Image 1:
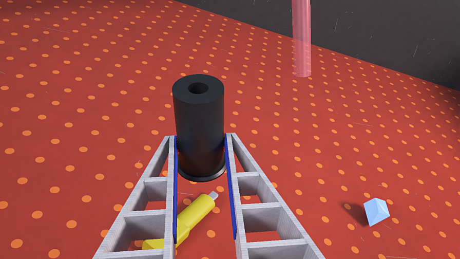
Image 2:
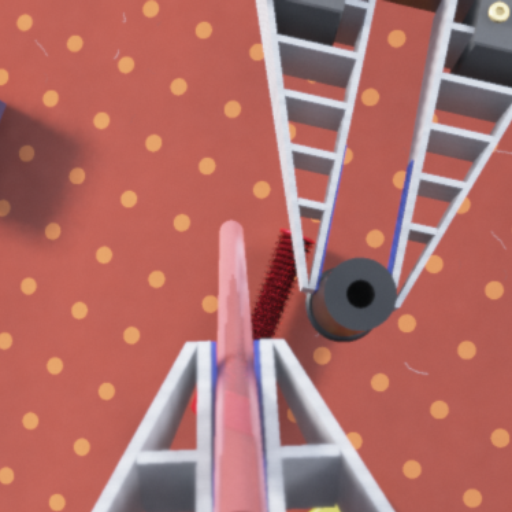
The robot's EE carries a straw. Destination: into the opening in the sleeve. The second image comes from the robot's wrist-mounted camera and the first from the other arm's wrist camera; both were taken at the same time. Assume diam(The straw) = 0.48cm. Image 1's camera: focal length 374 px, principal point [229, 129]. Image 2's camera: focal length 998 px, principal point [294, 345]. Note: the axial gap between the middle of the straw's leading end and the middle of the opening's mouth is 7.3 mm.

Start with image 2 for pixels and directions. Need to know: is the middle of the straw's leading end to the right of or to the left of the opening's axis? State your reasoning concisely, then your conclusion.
Tip at [231, 232], opening at [360, 294]
Gap along the axis ≈ 7.3 mm
Pushed straight in, it lands at [231, 236]
Its miss has a component of 129.2 px to the left
Scale that way ≈ 4.6 px/mm
Offset = 129.2 / 4.6 = 28.1 mm
Final answer: Left

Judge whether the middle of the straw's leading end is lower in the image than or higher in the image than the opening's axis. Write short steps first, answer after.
Tip at [231, 232], opening at [360, 294]
Gap along the axis ≈ 7.3 mm
Pushed straight in, it lands at [231, 236]
Its miss has a component of 56.3 px toward the top of the picture
Scale that way ≈ 4.61 px/mm
Offset = 56.3 / 4.61 = 12.2 mm
Final answer: Higher

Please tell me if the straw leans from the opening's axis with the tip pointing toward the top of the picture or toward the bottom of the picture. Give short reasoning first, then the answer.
Tip at [231, 232]
50 mm back along its center line: [233, 297]
If it were straight, that would be at [232, 186]
The difference has a component of 107.9 px toward the bottom of the picture
At about 6.25 px/mm, that's 107.9 / 6.25 = 17.3 mm
Its back end leans asin(17.3 / 50) = 20° that way, so its tip points toward the top of the picture
Final answer: Up
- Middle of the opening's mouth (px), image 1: [198, 88]
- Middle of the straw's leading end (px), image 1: [302, 75]
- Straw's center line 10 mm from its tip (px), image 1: [301, 39]
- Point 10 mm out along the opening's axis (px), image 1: [196, 59]
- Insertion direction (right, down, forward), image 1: [-0.02, 0.76, 0.65]
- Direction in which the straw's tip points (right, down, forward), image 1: [0.09, 0.93, 0.37]
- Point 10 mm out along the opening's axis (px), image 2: [367, 290]
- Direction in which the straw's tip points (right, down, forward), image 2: [-0.07, -0.32, 0.95]
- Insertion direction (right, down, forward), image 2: [-0.07, 0.03, 1.00]
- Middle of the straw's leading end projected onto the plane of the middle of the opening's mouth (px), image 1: [298, 96]

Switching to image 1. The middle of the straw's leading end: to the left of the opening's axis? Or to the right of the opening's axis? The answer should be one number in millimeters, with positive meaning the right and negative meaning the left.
+30.6

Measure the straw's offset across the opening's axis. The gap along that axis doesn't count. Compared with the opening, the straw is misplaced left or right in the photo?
Right
